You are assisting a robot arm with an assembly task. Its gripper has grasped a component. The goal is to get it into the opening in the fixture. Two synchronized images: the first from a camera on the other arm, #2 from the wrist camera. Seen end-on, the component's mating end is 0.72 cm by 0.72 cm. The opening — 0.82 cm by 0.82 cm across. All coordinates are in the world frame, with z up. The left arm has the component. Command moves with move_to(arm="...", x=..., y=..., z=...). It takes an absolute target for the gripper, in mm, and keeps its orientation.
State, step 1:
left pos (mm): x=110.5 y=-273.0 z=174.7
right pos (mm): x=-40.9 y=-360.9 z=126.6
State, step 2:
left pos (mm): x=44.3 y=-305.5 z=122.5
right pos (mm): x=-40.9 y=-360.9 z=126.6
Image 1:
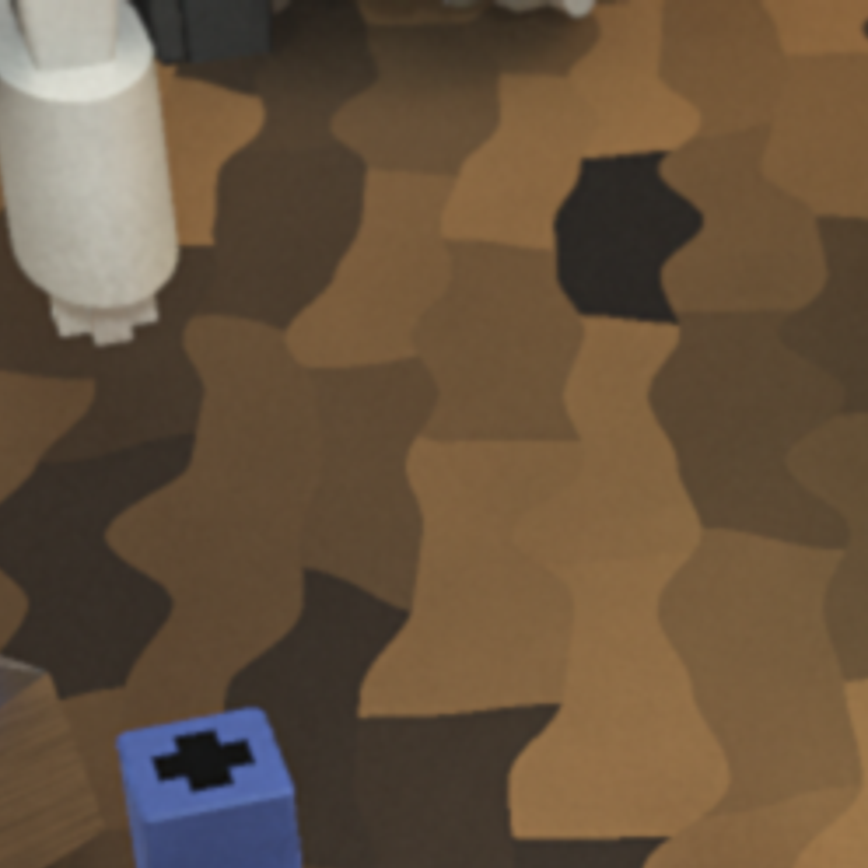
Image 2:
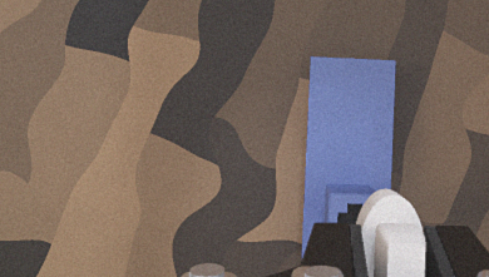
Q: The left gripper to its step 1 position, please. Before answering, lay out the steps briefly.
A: Now at x=44.3 y=-305.5 z=122.5
Move by x=66.2 y=32.5 z=52.2
x: 44.3 + 66.2 = 110.5
y: -305.5 + 32.5 = -273.0
z: 122.5 + 52.2 = 174.7
Answer: move_to(arm="left", x=110.5, y=-273.0, z=174.7)
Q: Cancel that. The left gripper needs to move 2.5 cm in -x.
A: move_to(arm="left", x=19.3, y=-305.5, z=122.5)
